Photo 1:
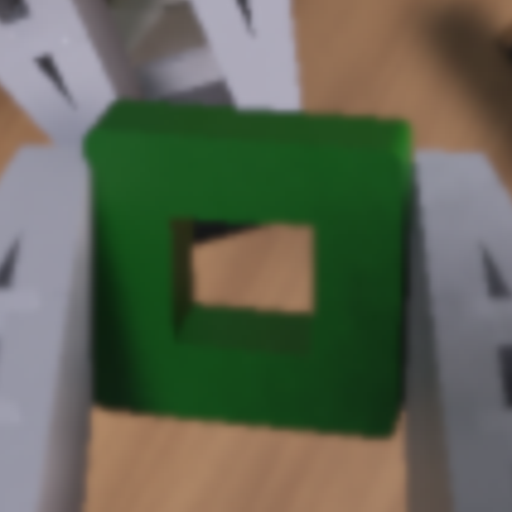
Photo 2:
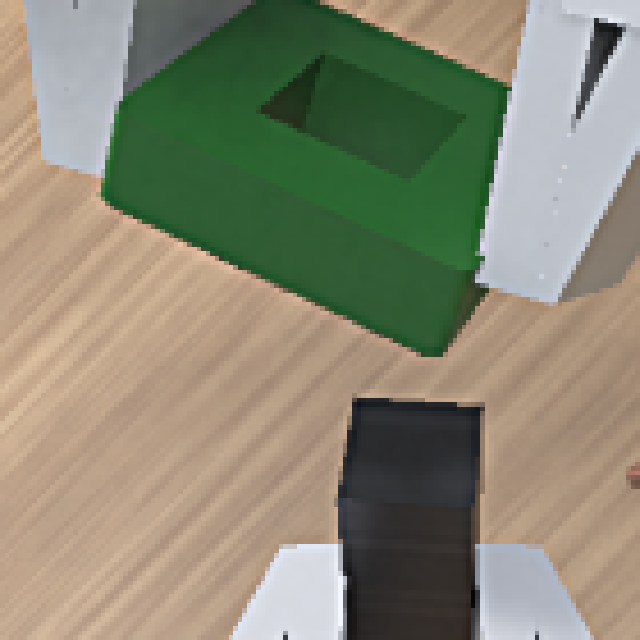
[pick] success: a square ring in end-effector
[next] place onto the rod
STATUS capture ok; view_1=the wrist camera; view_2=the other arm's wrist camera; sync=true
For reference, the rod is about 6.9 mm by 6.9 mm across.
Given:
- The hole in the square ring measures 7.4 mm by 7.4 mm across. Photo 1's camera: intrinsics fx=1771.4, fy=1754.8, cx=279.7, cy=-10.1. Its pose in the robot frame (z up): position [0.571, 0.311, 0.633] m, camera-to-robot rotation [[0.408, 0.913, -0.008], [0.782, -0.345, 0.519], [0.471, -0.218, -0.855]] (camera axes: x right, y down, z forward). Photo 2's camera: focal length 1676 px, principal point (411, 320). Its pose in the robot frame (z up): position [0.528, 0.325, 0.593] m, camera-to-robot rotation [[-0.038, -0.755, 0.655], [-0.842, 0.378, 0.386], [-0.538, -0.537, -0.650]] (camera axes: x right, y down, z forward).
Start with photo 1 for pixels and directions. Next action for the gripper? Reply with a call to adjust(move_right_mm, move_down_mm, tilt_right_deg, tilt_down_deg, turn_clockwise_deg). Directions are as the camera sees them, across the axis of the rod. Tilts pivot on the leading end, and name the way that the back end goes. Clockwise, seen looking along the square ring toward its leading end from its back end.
adjust(-3.7, -0.5, 12, -14, -17)

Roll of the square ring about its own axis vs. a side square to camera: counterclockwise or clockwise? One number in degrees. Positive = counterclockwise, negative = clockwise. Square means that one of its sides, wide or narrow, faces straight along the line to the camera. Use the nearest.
23

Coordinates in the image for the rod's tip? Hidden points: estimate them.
(201, 188)

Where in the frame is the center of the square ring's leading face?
(260, 247)

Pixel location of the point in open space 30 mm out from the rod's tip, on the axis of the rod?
(179, 300)

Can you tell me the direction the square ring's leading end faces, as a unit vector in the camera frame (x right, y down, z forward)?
[0.20, -0.30, 0.94]

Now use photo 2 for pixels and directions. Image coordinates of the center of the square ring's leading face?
(338, 202)

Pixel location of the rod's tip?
(411, 450)

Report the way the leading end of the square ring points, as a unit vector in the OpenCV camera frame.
[-0.27, 0.77, 0.57]

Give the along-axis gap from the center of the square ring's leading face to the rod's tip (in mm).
15

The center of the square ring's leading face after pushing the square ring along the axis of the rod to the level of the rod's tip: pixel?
(350, 423)

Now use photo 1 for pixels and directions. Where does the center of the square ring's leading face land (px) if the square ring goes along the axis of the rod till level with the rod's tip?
(260, 197)
